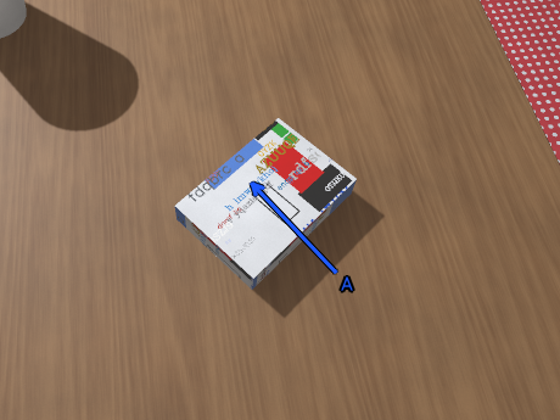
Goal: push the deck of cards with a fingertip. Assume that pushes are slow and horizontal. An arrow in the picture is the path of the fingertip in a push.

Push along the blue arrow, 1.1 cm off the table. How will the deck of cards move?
It slides along with almost no turn.
